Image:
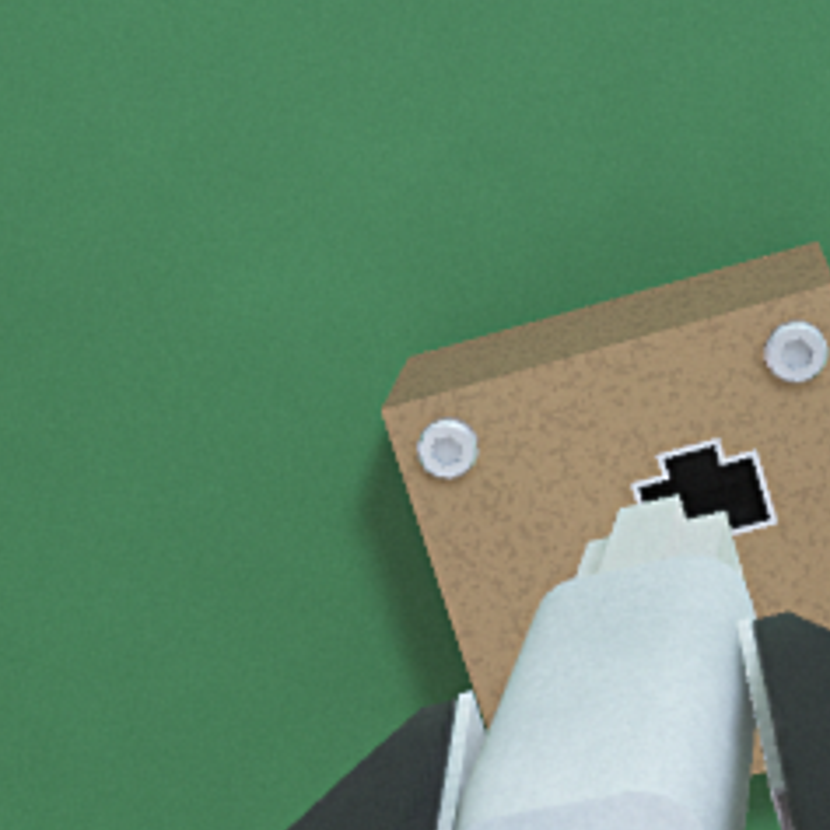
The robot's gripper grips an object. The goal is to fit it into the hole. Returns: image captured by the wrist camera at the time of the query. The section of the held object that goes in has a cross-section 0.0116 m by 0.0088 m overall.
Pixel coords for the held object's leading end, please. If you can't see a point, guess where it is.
[667, 562]
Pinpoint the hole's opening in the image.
[704, 503]
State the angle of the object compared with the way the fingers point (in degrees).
8°
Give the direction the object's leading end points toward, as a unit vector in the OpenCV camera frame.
[0.14, -0.27, 0.95]
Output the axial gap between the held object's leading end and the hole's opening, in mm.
37.1 mm
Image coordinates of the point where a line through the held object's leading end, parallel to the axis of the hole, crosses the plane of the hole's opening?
[666, 435]
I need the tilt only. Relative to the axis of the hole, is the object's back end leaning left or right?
Left
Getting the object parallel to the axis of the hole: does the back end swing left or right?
Right
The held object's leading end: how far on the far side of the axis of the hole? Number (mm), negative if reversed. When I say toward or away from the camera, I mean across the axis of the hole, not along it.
-7.3
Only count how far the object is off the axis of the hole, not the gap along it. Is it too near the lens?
Yes
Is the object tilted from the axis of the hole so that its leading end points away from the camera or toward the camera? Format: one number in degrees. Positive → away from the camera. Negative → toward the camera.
-1
